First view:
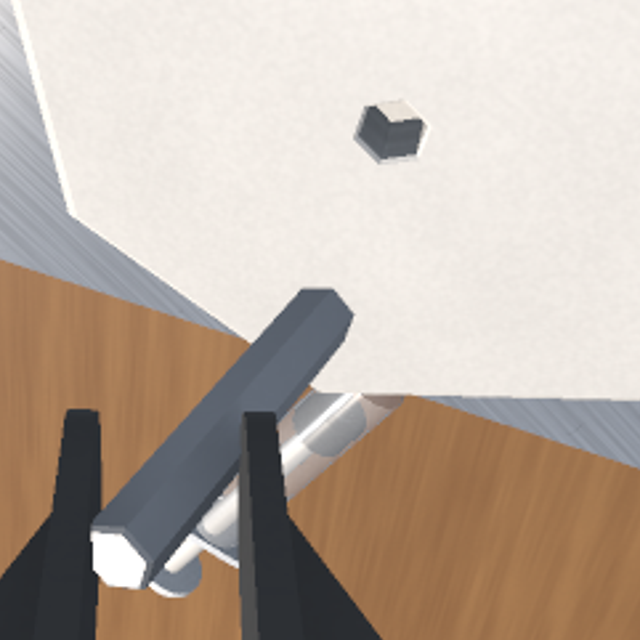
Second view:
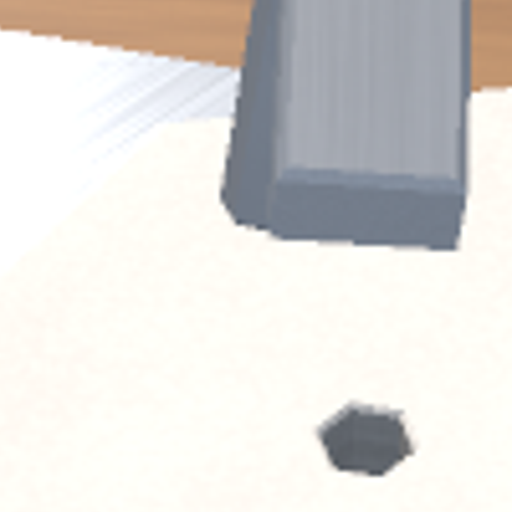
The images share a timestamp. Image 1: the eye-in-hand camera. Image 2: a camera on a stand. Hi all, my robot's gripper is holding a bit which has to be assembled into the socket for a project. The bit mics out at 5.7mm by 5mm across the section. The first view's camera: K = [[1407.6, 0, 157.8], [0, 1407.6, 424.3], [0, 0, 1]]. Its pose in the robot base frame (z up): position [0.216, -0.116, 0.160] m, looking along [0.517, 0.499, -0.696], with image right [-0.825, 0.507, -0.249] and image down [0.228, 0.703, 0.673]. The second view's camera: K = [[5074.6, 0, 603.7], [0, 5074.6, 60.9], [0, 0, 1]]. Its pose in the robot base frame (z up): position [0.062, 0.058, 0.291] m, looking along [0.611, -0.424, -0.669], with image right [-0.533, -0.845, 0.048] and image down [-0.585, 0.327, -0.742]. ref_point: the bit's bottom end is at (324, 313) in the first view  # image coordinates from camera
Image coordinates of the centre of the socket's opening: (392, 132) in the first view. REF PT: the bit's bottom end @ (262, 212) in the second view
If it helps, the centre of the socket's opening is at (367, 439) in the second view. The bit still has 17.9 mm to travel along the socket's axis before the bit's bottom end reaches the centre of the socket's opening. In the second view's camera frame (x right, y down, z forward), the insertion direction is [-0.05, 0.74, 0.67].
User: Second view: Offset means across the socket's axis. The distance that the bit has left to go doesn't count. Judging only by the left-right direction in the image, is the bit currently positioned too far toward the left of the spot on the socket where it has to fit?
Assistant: Yes
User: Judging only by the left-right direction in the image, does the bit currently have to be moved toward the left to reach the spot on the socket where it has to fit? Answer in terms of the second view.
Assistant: No
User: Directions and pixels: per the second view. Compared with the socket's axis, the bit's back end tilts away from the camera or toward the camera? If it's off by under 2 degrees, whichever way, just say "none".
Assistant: away
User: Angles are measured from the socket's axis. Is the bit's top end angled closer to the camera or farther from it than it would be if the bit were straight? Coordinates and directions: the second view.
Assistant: It's angled farther from the camera.
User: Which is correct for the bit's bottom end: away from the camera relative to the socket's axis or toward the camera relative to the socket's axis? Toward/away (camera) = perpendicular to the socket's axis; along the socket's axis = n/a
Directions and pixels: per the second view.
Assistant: away
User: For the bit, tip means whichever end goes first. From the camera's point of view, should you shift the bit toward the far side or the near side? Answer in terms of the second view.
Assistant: The near side
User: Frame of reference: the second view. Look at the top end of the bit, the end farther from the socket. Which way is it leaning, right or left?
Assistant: Right
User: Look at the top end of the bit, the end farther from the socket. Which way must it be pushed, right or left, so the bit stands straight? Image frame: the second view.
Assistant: Left
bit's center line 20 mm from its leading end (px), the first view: (220, 435)
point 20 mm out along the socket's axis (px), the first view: (358, 266)
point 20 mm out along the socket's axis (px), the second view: (372, 219)
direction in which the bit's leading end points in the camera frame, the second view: [-0.18, 0.87, 0.46]
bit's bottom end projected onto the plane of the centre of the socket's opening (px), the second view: (261, 409)
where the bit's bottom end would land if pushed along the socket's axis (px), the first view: (356, 194)
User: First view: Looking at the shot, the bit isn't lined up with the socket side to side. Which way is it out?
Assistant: Left
